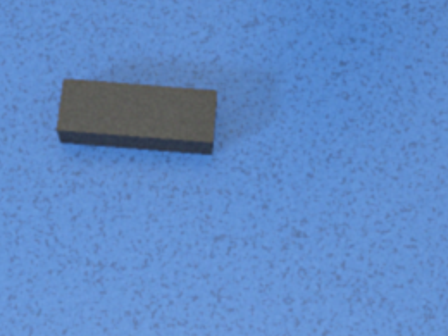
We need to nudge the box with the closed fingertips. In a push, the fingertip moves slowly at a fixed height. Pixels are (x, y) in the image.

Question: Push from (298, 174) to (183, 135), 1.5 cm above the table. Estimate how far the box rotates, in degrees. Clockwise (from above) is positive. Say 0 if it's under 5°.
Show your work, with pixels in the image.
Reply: In the image, it goes mostly left.
The center of mass is at (138, 116).
The push's line passes through the center of mass.
Pushing left, through the center of mass, slides it with almost no turn.
Answer: 0
